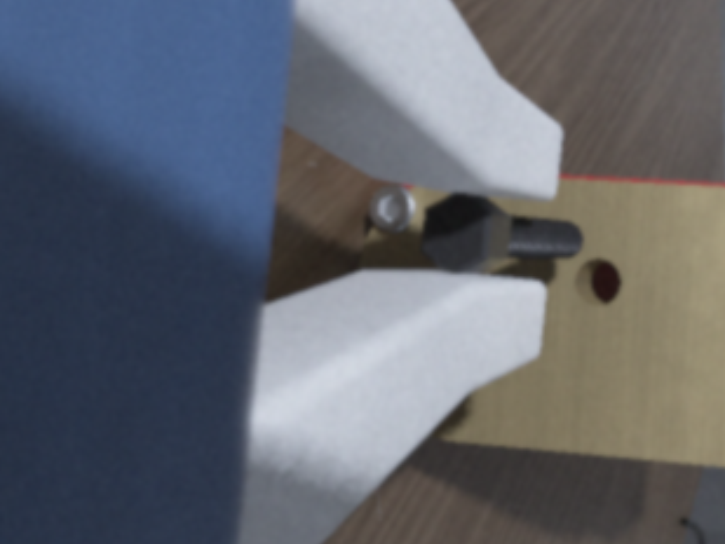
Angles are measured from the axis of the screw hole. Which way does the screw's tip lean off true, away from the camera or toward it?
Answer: Toward
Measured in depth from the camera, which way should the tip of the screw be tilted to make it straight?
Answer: Away from the camera
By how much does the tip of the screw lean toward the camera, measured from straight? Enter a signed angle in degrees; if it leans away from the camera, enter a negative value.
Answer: 7°
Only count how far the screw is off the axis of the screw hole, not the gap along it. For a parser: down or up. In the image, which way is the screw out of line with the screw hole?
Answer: up
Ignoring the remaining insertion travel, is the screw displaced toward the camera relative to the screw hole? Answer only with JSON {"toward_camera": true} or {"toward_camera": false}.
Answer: {"toward_camera": false}
